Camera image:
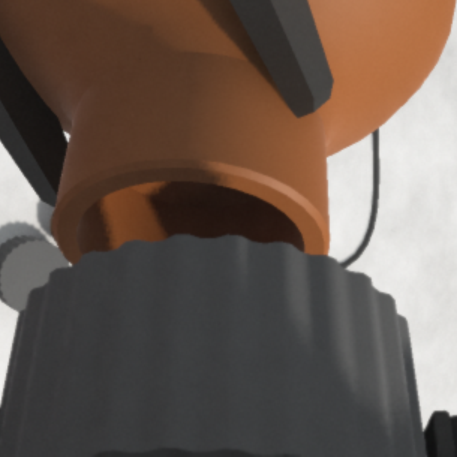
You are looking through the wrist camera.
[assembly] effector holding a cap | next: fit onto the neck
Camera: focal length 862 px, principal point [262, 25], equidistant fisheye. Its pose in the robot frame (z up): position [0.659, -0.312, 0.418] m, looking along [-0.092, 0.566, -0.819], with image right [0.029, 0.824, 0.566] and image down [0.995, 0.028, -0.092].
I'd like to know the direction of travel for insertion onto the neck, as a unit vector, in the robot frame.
[-0.74, 0.41, -0.53]
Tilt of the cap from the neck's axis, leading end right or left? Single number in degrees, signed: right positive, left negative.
-1
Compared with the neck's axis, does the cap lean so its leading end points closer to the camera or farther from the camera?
Farther
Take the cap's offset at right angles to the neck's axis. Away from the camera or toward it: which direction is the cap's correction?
Away from the camera.
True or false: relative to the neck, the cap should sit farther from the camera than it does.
True
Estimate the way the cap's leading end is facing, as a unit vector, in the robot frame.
[-0.66, 0.43, -0.61]
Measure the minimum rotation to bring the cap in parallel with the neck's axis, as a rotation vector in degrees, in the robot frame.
[1, 6, 3]
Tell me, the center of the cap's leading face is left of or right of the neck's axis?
Right
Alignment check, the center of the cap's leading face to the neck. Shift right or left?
Left
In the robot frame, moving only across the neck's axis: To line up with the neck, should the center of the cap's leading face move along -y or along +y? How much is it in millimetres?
0.1 mm -y
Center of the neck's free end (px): [189, 249]
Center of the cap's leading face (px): [212, 358]
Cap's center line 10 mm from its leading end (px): [210, 448]
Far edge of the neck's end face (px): [187, 311]
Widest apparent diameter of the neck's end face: 267 px
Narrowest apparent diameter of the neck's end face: 143 px
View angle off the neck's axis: 58 degrees
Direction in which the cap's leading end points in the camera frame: [-0.01, -0.59, 0.81]
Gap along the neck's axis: 17.5 mm
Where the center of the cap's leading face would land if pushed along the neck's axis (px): [220, 212]
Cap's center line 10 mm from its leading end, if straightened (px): [208, 453]
